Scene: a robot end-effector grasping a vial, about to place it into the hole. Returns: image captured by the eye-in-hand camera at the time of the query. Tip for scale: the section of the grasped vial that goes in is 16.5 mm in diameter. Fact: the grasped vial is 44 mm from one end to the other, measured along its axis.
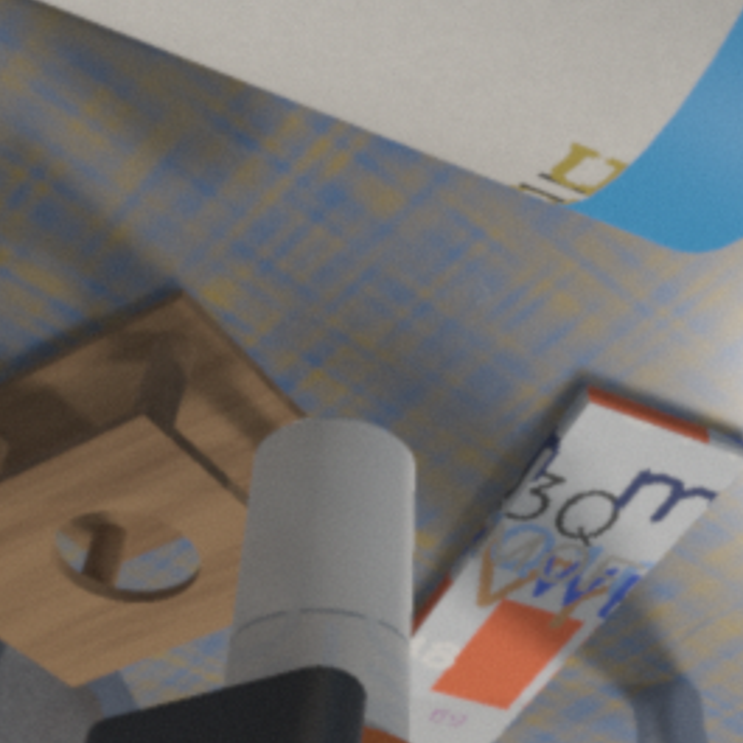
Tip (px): [335, 459]
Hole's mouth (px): [126, 558]
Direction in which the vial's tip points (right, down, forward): [-0.04, -0.74, 0.67]
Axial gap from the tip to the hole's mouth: 0.38 cm
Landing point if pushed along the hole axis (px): [339, 432]
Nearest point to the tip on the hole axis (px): [118, 585]
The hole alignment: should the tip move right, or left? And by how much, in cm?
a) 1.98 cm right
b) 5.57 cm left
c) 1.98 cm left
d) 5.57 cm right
c
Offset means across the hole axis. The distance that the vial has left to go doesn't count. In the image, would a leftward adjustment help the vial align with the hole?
Yes
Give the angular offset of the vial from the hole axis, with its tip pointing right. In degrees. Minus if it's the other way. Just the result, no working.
-3
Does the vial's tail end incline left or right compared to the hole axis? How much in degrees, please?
Right, 3 degrees
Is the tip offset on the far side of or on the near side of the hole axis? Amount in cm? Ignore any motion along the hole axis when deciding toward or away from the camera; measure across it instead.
Near side, 2.74 cm
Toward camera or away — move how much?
27.4 mm away from the camera.
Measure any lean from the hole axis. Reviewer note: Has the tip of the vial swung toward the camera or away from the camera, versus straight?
The tip has swung 7° toward the camera.
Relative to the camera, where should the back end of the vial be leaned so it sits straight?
Toward the camera
